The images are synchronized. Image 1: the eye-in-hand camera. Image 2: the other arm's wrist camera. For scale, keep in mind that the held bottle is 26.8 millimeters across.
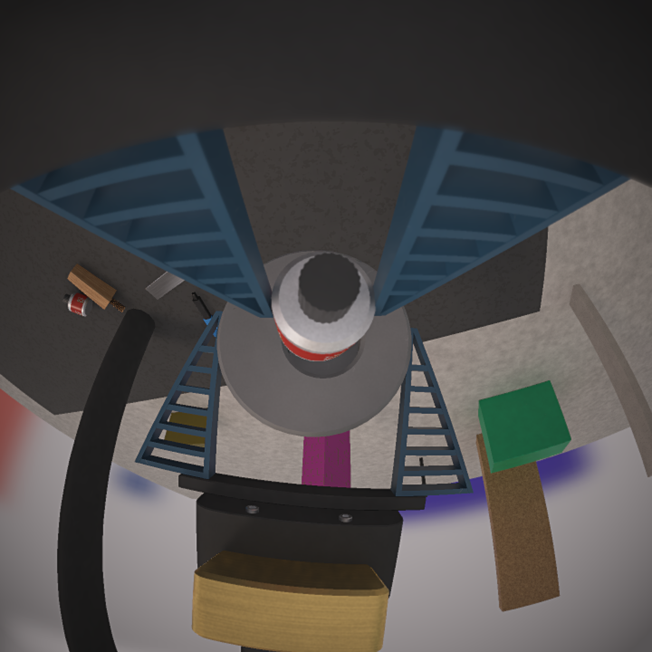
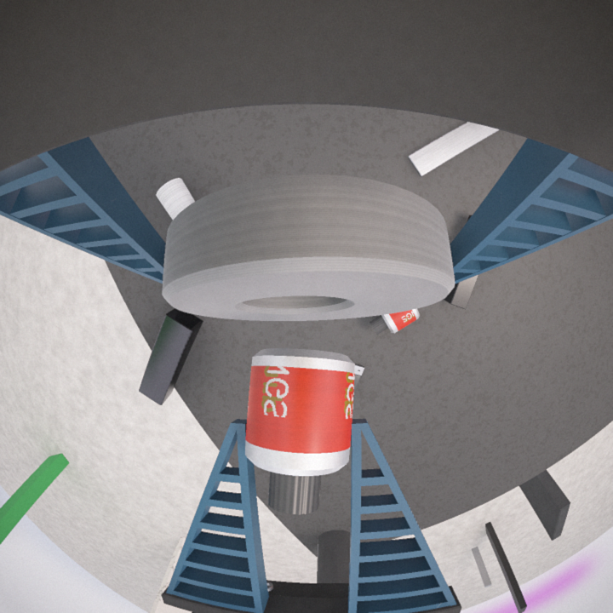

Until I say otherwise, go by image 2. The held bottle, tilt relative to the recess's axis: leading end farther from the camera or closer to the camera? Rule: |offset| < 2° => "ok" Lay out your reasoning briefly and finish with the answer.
Leading end at (304, 354)
30 mm back along its center line: (296, 467)
If it were straight, that would be at (307, 463)
The difference has a component of 4.6 px closer to the camera
At about 1.31 px/mm, that's 4.6 / 1.31 = 3.5 mm
Its back end leans asin(3.5 / 30) = 7° that way, so its leading end points farther from the camera
Final answer: Farther

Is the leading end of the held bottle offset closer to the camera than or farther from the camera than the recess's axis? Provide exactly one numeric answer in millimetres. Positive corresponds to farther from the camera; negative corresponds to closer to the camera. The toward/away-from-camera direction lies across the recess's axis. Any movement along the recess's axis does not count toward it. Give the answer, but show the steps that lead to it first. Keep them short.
Image 2: leading end at (304, 354), recess at (294, 306)
Image 1: leading end at (317, 322), recess at (323, 336)
Let g be the gap along the axis, d the offset away from image 2's camera, and s the offset to the right in image 2
s ≈ 2.1 mm
In image 2 it looks 12.6 mm out along the axis: 0.99 g + 0.15 d = 12.6
In image 1 it looks 4.9 mm out along the axis: 0.29 g + 0.95 d + 0.11 s = 4.9
Solving: g = 12.6 mm, d = 1.1 mm
Final answer: 1.1
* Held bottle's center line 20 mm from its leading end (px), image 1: (322, 306)
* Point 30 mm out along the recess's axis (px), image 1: (322, 305)
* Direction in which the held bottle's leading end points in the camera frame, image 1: [-0.09, 0.20, 0.98]
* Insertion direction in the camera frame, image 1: [0.00, 0.32, 0.95]
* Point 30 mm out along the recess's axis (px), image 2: (298, 420)
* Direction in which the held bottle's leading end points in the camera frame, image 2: [0.07, -0.96, 0.26]
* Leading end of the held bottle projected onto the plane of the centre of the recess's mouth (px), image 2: (302, 307)
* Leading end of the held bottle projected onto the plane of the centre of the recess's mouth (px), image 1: (317, 333)
